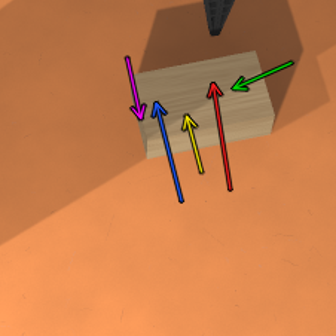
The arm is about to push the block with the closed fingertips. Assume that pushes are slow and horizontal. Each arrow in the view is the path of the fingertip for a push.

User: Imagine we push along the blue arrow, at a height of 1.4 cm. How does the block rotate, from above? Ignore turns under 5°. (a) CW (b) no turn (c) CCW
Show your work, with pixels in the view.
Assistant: The push goes from (181, 201) to (156, 103).
In the view, it goes mostly up.
The center of mass is at (201, 104).
The push's line passes left of the center of mass.
Pushing up, left of the center of mass, turns it clockwise.
Answer: a
